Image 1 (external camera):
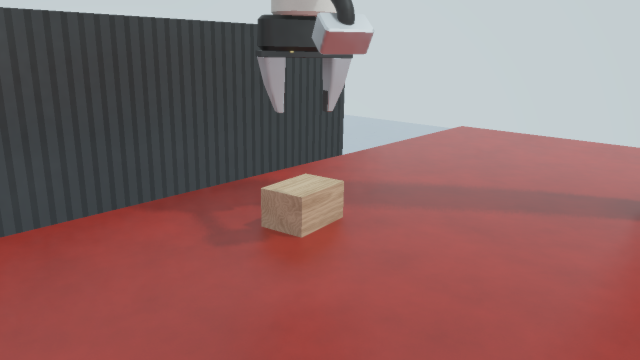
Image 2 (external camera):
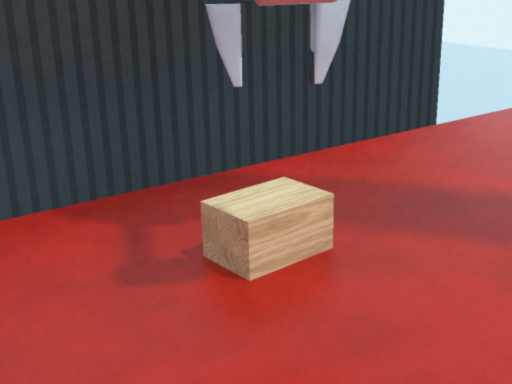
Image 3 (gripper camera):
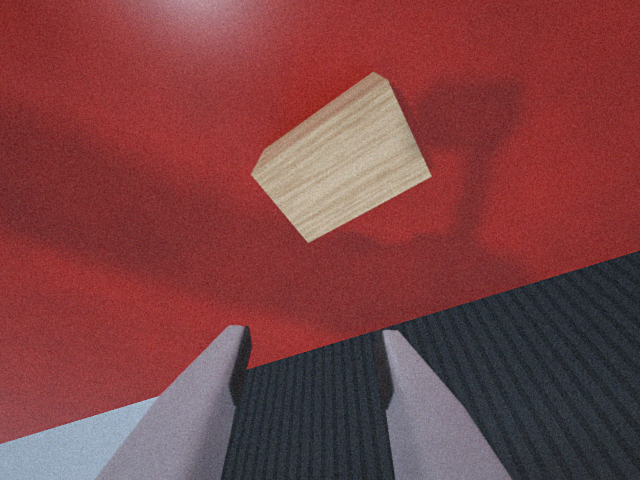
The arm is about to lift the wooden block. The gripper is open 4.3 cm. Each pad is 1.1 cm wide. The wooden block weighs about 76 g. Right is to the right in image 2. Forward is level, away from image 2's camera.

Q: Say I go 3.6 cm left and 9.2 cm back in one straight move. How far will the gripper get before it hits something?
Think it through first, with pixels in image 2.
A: Path of the gripper's tip: [277, 84] to [213, 119]
Height above the table: 10.3 cm to 10.3 cm
Nothing is in the way.
Answer: All the way
